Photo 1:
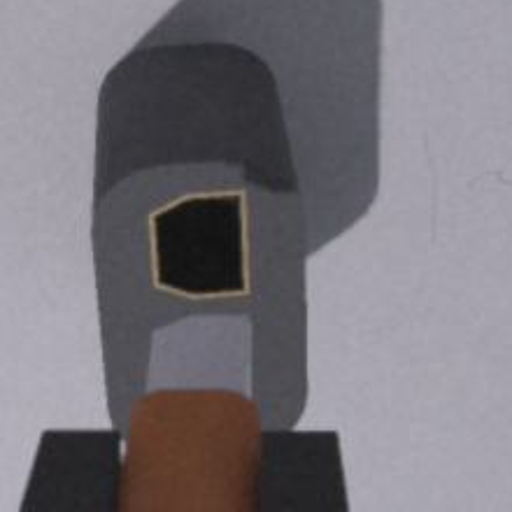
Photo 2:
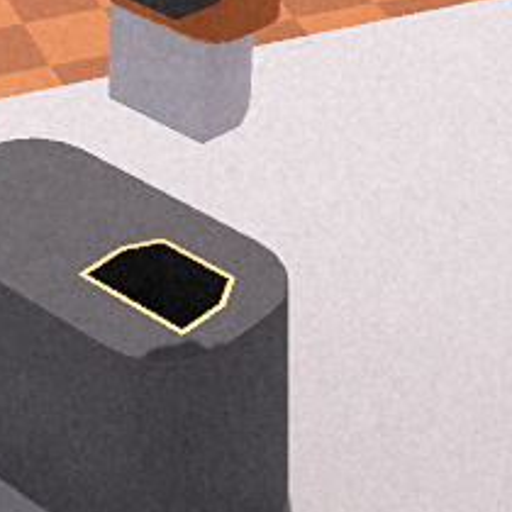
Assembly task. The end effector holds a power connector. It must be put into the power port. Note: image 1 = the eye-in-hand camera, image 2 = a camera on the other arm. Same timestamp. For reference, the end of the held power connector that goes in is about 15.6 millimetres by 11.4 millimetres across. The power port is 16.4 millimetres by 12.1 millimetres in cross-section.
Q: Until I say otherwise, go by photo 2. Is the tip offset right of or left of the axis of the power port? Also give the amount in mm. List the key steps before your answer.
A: Tip at [185, 107], power port at [164, 280]
Gap along the axis ≈ 28.2 mm
Pushed straight in, it lands at [189, 289]
Its miss has a component of 24.9 px right
Scale that way ≈ 7.8 px/mm
Offset = 24.9 / 7.8 = 3.2 mm
Final answer: Right, 3.2 mm
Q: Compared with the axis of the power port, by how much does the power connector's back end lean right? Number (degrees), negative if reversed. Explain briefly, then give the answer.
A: Tip at [185, 107]
10 mm back along its center line: [188, 36]
If it were straight, that would be at [184, 39]
The difference has a component of 4.4 px right
At about 8.25 px/mm, that's 4.4 / 8.25 = 0.5 mm
Its back end leans asin(0.5 / 10) = 3° that way, so its tip points left
Final answer: 3
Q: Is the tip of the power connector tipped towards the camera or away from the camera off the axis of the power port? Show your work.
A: If it were straight, the power connector would be seen about 56° from end-on
It's seen about 62° from end-on
Its back end leans 62 - 56 = 6° away from the camera, so its tip points towards the camera
Final answer: Towards
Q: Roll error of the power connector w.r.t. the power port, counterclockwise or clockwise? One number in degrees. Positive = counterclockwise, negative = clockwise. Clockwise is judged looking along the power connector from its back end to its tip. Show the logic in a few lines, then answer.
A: Across its tip, its midline runs from [139, 84] to [233, 130]
Matched to the power port, that would run from [138, 85] to [235, 130]
So it's rolled about 2° clockwise
Final answer: -2
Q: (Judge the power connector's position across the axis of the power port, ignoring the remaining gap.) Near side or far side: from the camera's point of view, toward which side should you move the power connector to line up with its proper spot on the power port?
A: Far side
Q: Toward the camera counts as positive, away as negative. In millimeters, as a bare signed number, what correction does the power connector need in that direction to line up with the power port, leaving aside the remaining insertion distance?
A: -1.6
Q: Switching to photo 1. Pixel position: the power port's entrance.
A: [199, 246]
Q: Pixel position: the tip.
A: [202, 366]
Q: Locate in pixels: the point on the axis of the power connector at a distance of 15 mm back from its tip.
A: [195, 463]
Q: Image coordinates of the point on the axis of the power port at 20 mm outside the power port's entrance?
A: [207, 342]
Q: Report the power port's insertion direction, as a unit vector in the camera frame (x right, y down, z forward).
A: [-0.10, -0.39, 0.91]
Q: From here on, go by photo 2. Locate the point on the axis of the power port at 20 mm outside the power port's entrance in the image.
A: [161, 154]
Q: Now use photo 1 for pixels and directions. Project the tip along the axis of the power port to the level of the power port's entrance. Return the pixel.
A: [191, 226]
